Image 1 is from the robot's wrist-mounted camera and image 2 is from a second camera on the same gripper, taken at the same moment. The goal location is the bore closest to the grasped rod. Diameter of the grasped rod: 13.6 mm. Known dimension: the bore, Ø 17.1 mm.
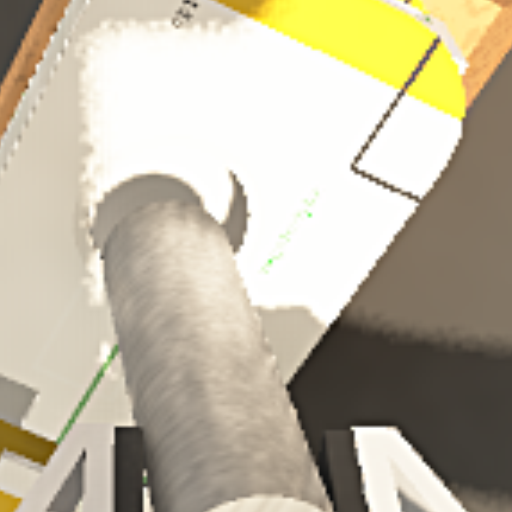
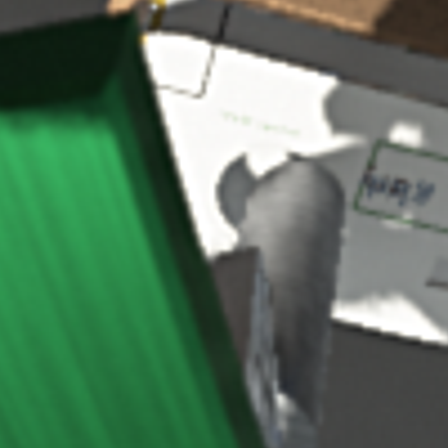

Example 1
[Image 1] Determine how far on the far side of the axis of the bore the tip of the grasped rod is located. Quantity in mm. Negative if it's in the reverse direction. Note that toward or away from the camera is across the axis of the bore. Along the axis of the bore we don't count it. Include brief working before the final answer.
Image 1: leading end at (165, 258), bore at (168, 223)
Image 2: leading end at (298, 203), bore at (273, 201)
Let g be the gap along the axis, d the offset away from image 1's camera, and s the offset to the right in image 1
s ≈ -0.5 mm
In image 1 it looks 3.7 mm out along the axis: 0.44 g + 0.9 d = 3.7
In image 2 it looks -0.3 mm out along the axis: 0.57 g - 0.33 d - 0.75 s = -0.3
Solving: g = 0.9 mm, d = 3.7 mm
So: 3.7
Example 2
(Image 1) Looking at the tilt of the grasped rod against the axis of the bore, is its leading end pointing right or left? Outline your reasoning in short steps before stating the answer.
Leading end at (165, 258)
30 mm back along its center line: (210, 412)
If it were straight, that would be at (171, 413)
The difference has a component of 39.3 px right
At about 11.38 px/mm, that's 39.3 / 11.38 = 3.5 mm
Its tail end leans asin(3.5 / 30) = 7° that way, so its leading end points left
So: Left
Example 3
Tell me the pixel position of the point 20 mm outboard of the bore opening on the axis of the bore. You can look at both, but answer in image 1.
(172, 317)
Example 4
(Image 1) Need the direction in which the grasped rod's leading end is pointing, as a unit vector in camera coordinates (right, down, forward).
[-0.01, -0.57, 0.82]
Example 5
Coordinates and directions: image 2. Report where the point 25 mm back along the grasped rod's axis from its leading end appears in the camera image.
(278, 297)
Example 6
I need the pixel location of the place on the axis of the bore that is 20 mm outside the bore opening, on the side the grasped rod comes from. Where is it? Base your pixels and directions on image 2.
(259, 287)
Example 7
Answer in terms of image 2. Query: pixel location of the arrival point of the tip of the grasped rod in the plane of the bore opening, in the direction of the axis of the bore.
(298, 199)
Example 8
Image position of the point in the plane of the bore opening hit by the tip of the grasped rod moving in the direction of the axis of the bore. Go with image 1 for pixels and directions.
(164, 254)
